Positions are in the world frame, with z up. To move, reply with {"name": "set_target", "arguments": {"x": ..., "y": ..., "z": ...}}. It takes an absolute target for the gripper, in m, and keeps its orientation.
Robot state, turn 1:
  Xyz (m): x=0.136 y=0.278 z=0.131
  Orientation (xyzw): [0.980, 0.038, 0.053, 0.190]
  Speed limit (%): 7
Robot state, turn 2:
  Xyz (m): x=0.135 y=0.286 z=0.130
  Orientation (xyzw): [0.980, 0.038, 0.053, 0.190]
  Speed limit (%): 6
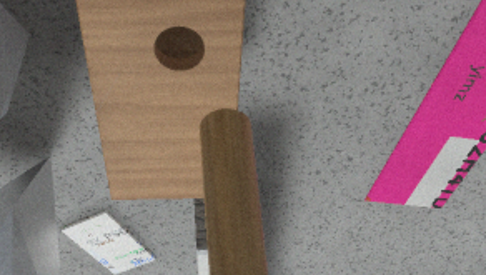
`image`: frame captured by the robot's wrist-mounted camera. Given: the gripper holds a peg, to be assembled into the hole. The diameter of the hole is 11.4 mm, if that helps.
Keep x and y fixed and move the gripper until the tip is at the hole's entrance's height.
{"name": "set_target", "arguments": {"x": 0.135, "y": 0.286, "z": 0.109}}
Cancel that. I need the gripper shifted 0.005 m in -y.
{"name": "set_target", "arguments": {"x": 0.135, "y": 0.281, "z": 0.130}}
